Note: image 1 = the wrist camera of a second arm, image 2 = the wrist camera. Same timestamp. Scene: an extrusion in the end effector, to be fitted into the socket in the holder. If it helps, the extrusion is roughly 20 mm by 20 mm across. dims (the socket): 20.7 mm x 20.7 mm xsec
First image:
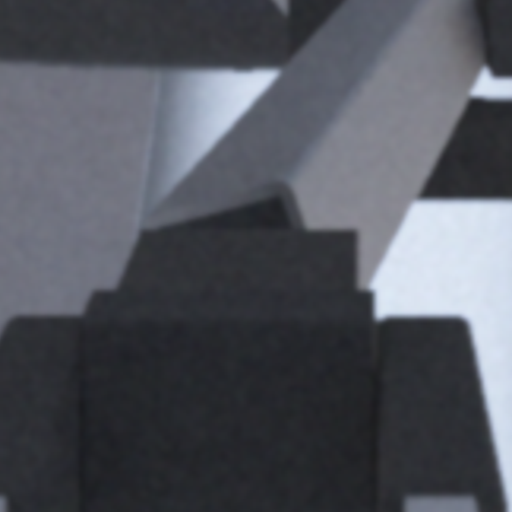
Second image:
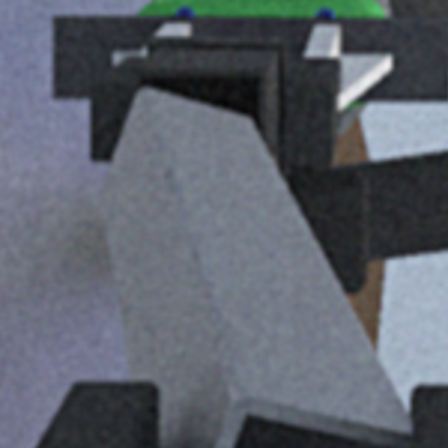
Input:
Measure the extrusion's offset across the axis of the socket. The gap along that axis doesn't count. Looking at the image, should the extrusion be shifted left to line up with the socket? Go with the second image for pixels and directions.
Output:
No
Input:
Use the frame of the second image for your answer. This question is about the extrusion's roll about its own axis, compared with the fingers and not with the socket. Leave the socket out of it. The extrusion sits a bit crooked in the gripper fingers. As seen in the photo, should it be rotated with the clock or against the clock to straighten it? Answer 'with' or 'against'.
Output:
against
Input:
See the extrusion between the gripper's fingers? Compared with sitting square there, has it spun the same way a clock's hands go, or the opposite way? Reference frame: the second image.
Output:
It has spun the same way as a clock's hands, by 21°.
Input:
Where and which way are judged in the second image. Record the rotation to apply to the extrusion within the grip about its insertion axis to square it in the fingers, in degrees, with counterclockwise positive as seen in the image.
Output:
+21°
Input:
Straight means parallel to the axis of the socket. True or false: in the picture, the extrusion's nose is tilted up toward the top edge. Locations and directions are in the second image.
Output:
True
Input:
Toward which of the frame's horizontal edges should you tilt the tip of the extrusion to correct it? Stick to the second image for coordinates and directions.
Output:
Toward the bottom edge
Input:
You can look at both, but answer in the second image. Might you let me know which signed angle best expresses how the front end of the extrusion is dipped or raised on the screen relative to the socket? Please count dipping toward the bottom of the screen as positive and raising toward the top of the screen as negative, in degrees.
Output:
-6°
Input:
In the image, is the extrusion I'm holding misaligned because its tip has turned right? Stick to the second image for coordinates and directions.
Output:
No
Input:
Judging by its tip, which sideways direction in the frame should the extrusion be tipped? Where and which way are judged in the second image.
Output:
Right
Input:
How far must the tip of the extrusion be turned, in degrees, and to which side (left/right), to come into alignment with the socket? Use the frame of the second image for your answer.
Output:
15 degrees, right
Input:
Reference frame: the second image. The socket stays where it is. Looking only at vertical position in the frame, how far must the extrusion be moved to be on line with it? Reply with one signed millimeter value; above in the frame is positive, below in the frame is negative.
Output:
+1 mm
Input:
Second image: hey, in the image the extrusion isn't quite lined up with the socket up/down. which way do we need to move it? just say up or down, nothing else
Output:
up
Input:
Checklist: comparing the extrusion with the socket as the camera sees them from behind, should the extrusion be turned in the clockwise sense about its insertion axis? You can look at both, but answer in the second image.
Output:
No
